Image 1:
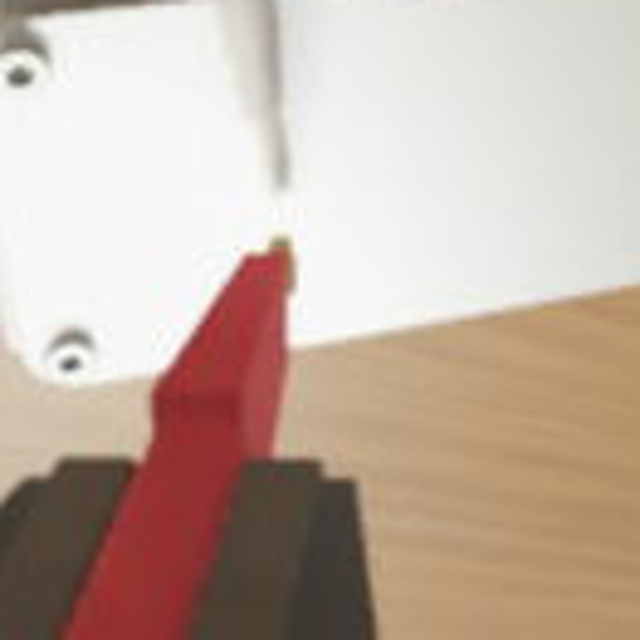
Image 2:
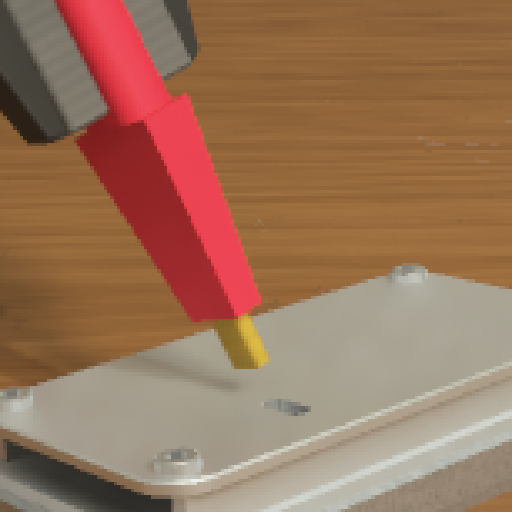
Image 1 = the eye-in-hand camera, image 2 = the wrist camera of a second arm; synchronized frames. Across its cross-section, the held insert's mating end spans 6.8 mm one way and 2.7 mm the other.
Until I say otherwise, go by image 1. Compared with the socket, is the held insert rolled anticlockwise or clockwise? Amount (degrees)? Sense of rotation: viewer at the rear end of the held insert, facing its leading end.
clockwise, 1°

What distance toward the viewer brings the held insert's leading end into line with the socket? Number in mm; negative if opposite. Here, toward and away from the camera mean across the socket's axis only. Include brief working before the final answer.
Image 1: leading end at (282, 260), socket at (282, 273)
Image 2: leading end at (252, 364), socket at (286, 406)
Let g be the gap along the axis, d the offset away from image 1's camera, and s the offset to the right in image 1
s ≈ 0.2 mm
In image 1 it looks -1.4 mm out along the axis: 0.69 g + 0.73 d = -1.4
In image 2 it looks 6.3 mm out along the axis: 0.94 g - 0.25 d + 0.23 s = 6.3
Solving: g = 4.9 mm, d = -6.6 mm
Final answer: -6.6

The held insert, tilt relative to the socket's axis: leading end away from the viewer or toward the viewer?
away

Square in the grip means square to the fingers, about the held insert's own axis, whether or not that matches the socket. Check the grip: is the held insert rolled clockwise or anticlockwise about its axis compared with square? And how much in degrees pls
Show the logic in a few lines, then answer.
Across its leading end, its midline runs from (269, 260) to (294, 260)
Square in the fingers, that would run from (269, 260) to (294, 260)
So it's rolled about 0°
Final answer: 0°
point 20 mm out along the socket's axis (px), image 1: (302, 411)
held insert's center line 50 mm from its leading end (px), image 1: (157, 612)
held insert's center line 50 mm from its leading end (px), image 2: (82, 23)
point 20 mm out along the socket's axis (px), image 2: (275, 265)
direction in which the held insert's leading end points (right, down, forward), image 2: [0.42, 0.82, 0.40]
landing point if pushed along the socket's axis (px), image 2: (255, 397)
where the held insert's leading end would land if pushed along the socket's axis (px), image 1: (277, 229)
